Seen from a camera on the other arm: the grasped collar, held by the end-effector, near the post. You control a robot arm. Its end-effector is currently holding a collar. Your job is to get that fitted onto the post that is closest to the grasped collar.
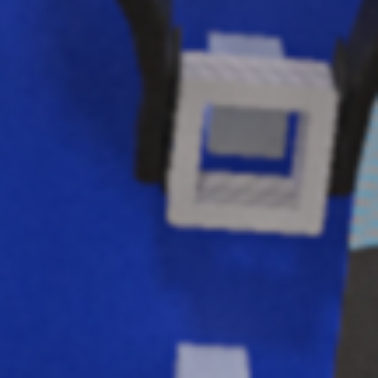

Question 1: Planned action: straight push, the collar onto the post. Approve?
Yes. It's lined up and straight, so push it straight on.

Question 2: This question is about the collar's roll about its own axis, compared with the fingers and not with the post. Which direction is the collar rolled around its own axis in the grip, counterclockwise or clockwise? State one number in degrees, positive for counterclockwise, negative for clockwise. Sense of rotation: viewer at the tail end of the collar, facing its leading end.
0.0

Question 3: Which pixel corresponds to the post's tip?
(249, 119)

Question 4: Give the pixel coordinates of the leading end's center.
(247, 127)

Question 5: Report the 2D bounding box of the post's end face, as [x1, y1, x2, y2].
[207, 80, 291, 157]

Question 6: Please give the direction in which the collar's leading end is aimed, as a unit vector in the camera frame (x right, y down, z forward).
[-0.09, -0.33, 0.94]

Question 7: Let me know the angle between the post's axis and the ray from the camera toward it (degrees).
19.6

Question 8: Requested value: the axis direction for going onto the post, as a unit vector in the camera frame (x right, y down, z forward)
[-0.09, -0.32, 0.94]

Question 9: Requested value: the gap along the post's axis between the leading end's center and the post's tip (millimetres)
3

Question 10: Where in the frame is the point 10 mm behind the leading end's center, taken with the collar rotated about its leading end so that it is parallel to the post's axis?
(252, 155)

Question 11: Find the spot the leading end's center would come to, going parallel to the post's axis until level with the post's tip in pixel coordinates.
(246, 120)
